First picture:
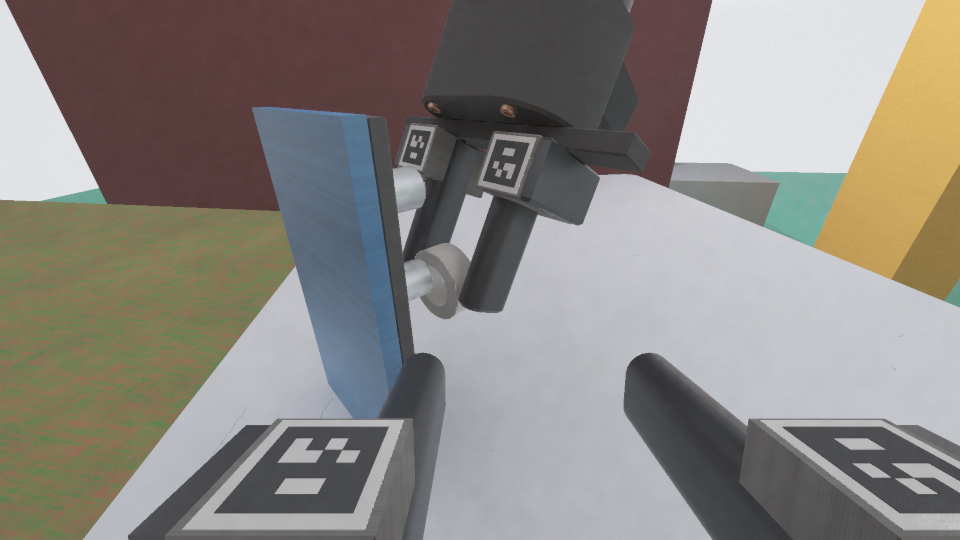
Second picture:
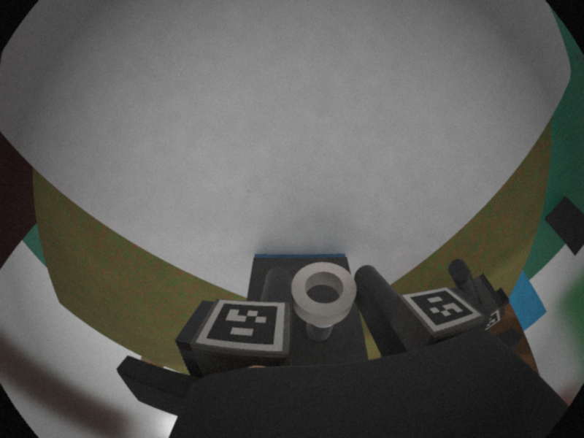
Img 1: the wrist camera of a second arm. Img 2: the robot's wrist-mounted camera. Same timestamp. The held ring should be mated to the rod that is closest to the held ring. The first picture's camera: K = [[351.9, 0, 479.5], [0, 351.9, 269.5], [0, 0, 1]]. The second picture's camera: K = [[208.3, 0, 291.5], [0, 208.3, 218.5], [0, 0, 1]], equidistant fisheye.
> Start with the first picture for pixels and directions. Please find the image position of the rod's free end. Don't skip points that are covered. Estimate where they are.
(424, 275)

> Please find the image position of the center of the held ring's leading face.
(433, 285)

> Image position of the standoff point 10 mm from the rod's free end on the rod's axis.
(447, 265)

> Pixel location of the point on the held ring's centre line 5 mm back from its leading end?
(444, 280)

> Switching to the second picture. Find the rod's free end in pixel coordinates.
(322, 313)

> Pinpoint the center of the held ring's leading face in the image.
(322, 299)

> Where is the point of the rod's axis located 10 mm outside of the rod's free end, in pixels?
(325, 302)

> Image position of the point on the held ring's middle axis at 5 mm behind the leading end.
(323, 292)

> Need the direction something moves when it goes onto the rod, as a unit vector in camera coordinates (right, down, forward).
[0.00, 0.79, 0.61]

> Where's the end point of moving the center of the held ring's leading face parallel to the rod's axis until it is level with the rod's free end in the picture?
(321, 302)

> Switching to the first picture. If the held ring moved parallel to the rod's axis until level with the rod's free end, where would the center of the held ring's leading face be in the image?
(425, 289)

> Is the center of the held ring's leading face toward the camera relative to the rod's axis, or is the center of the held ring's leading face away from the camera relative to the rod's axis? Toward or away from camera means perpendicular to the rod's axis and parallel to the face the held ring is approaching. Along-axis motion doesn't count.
away

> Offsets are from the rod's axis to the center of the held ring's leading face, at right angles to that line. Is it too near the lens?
No

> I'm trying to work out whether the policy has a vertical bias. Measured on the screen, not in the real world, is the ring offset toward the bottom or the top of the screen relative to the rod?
Bottom

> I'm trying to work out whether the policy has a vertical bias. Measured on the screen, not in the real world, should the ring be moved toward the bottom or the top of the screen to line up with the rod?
Top
